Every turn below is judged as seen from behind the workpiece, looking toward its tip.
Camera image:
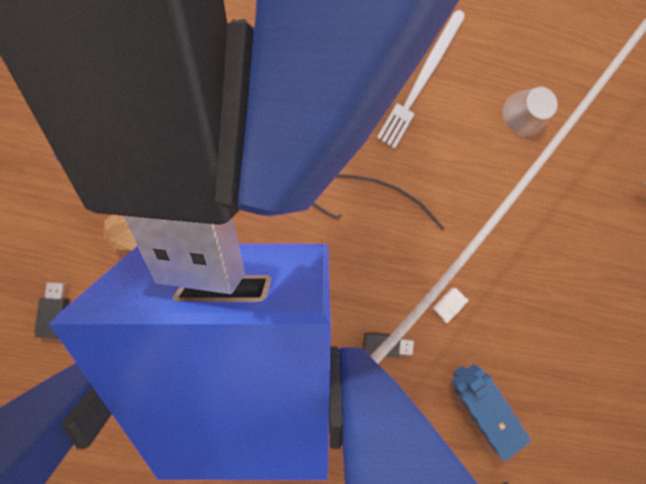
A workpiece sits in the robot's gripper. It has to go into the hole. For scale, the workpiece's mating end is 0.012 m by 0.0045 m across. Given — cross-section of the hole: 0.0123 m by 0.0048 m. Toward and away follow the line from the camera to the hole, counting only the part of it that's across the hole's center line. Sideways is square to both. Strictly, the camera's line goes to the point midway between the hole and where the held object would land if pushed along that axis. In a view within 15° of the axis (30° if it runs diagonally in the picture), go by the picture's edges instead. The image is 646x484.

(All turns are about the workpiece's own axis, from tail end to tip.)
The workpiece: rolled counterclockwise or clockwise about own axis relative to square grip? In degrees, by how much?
Counterclockwise, 12.5 degrees
